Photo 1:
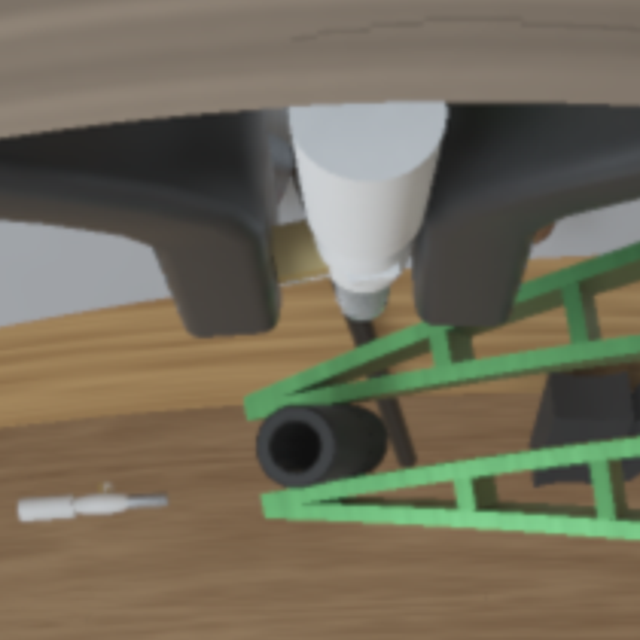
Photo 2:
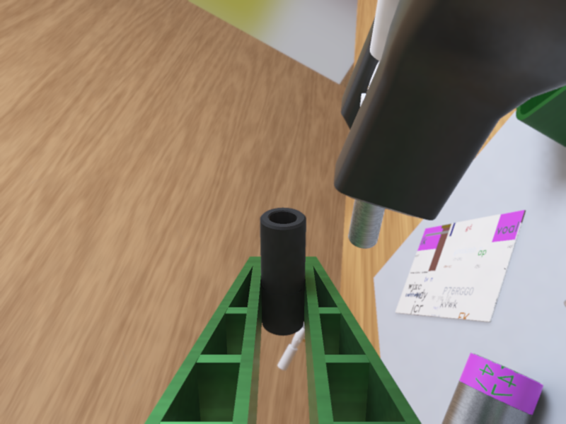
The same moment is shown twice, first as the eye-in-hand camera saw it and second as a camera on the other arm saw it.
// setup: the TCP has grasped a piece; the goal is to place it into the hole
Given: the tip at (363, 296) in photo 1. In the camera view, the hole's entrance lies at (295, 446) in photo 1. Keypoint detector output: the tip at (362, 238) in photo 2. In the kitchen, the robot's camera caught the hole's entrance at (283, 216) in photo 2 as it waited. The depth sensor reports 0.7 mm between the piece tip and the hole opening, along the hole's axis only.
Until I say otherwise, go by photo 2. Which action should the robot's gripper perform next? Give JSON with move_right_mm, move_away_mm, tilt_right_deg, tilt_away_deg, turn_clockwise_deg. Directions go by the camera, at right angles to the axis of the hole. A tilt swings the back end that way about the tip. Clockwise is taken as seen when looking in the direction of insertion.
{"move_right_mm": -13.8, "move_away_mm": 8.3, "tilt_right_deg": -4, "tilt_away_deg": 14, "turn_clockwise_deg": 0}
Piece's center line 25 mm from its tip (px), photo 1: (364, 231)
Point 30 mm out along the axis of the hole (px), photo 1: (179, 459)
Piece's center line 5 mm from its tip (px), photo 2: (367, 216)
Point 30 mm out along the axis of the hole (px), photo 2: (283, 45)
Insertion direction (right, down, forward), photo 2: [0.00, 0.89, 0.45]
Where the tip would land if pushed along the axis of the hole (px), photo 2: (362, 242)
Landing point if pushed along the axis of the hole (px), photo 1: (364, 296)
